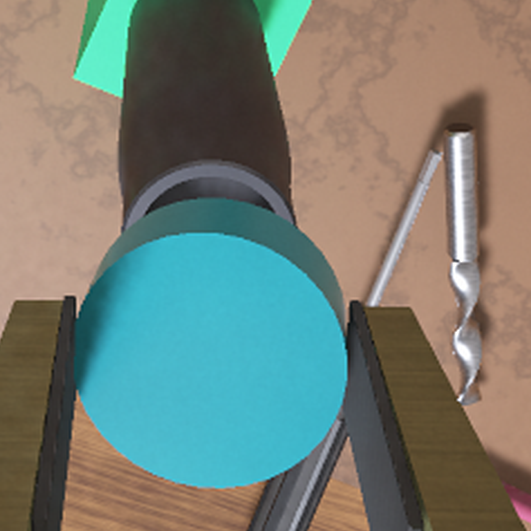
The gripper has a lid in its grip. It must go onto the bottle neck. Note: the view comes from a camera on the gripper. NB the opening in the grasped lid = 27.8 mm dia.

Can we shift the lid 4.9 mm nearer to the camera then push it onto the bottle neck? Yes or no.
No. That move goes the wrong way. Swing the lid's rear end 7° to the right and 6° further from the camera, pivoting on its leading end. Shift the lid 4.9 mm further from the camera. Then guide it straight on.
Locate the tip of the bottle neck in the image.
[209, 243]
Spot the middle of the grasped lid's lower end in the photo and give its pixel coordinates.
[216, 319]
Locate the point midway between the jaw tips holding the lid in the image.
[210, 350]
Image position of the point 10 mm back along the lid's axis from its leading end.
[208, 358]
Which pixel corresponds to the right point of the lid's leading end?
[346, 317]
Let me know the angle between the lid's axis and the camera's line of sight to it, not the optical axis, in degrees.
26
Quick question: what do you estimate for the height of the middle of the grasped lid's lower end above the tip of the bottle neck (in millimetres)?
28.6
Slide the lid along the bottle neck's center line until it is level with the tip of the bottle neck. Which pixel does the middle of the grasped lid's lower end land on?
[208, 212]
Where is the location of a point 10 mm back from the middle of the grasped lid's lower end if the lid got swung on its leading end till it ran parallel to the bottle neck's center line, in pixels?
[219, 365]
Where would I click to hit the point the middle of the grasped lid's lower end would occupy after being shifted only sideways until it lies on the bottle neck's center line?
[217, 353]
